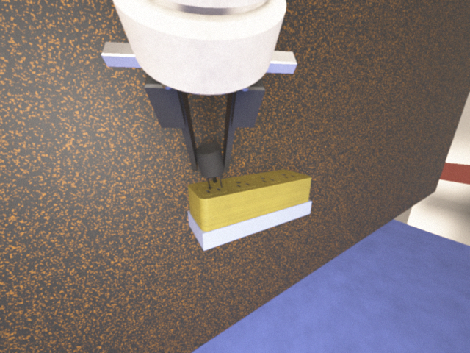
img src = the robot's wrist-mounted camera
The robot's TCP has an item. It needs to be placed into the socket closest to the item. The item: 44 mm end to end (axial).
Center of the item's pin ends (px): (215, 184)
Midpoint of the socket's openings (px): (211, 189)
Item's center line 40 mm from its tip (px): (208, 151)
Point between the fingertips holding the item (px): (210, 162)
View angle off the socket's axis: 70°
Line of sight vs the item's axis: 57°
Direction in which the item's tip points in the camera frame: [0.12, 0.84, 0.53]
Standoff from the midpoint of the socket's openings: 4.9 mm
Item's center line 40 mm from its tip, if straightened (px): (214, 148)
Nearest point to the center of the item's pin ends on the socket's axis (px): (211, 184)
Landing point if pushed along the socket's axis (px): (215, 188)
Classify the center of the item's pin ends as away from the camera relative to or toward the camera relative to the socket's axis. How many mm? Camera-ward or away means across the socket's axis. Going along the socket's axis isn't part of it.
Hard to tell from this view: somewhere between 12.0 mm toward and 2.0 mm away. A closer look or another angle would help.
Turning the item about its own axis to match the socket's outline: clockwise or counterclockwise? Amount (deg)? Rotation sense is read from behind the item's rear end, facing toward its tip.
Unclear from this view: somewhere between 3° clockwise and 29° counterclockwise. A closer look or another angle would help.
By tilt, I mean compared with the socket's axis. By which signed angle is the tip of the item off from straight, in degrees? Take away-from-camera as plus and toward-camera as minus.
+15°
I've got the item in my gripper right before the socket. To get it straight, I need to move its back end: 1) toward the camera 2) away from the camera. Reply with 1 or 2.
2
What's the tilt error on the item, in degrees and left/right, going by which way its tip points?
8° right
